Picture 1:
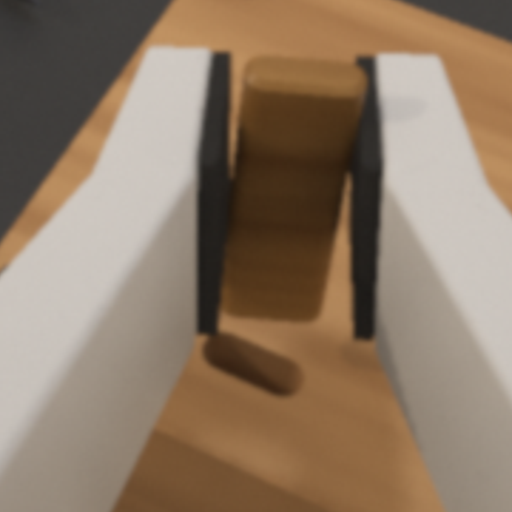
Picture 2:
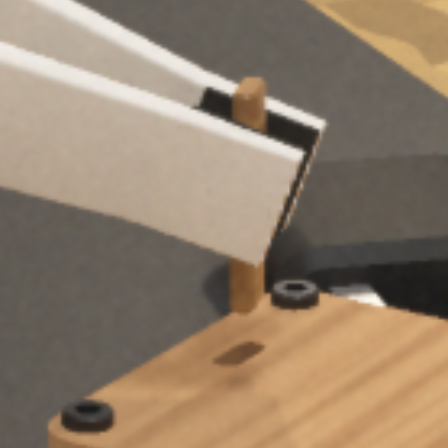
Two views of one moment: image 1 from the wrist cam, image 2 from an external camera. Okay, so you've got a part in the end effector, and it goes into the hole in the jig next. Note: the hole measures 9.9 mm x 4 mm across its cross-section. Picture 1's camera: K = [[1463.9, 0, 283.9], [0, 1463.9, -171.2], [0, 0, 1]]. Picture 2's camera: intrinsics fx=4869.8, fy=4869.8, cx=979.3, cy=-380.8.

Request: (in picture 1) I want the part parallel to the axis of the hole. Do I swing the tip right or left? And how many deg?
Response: 1 degree left
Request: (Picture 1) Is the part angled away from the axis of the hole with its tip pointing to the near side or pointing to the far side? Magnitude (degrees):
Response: 2 degrees to the far side
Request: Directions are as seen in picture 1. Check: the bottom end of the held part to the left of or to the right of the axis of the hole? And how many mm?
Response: 0 mm
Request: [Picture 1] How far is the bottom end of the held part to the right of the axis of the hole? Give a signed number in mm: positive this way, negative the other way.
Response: 0
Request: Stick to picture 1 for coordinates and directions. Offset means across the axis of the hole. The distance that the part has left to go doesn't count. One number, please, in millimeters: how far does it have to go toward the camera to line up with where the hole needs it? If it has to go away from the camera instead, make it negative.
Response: +1 mm
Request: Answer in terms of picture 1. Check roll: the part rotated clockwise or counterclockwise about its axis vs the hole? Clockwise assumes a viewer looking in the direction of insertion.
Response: Counterclockwise
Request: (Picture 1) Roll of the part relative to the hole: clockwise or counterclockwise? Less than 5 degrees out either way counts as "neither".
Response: Counterclockwise
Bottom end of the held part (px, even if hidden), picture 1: [269, 306]
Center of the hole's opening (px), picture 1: [252, 363]
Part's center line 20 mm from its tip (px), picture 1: [291, 163]
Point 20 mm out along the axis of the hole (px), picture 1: [279, 226]
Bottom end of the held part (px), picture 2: [247, 304]
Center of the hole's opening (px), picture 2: [239, 354]
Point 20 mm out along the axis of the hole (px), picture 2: [243, 216]
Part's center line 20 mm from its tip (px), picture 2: [248, 163]
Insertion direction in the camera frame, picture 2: [-0.06, 0.97, 0.22]
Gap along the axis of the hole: 8 mm
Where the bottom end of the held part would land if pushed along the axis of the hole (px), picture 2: [245, 356]
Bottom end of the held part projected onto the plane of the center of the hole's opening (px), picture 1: [259, 355]
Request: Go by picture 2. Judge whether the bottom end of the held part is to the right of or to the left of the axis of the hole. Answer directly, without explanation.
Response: Right
